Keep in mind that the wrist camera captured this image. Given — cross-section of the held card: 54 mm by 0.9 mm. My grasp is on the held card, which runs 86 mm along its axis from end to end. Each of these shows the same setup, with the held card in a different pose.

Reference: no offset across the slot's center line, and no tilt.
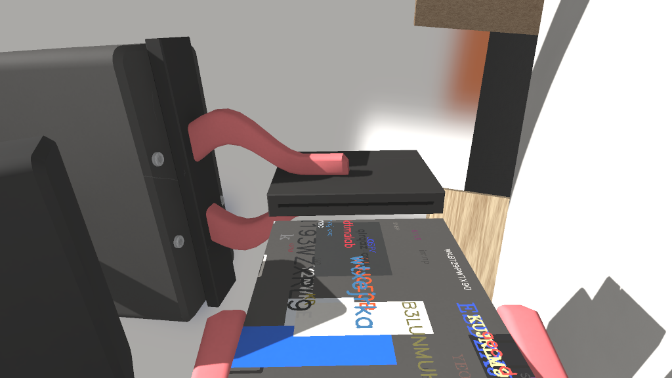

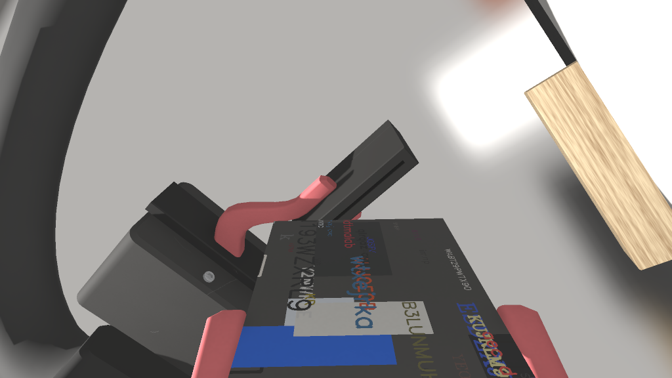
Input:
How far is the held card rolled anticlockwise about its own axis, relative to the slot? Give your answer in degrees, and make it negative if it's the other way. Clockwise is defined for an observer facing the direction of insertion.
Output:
-43
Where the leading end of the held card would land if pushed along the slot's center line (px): (355, 195)
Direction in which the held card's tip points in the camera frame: [-0.01, -0.40, 0.92]

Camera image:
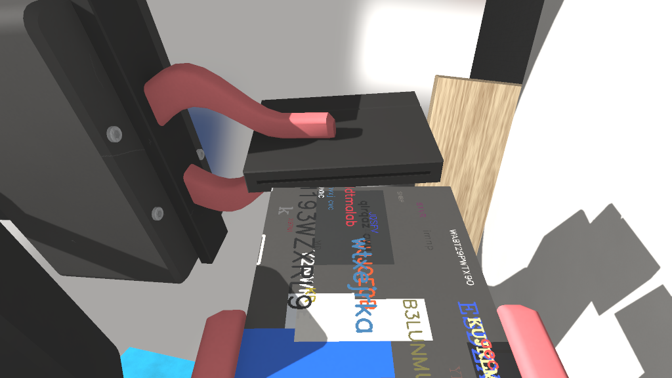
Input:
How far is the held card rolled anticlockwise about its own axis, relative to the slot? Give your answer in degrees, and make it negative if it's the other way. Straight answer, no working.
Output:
-2
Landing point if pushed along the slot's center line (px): (359, 177)
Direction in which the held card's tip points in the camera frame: [-0.01, -0.64, 0.77]

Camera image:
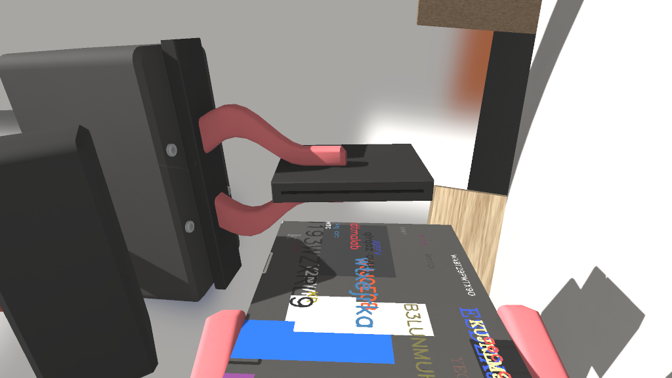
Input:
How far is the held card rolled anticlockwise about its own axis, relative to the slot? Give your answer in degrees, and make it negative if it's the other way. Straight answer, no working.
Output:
-1
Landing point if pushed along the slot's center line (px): (360, 192)
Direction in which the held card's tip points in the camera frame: [0.04, -0.37, 0.93]
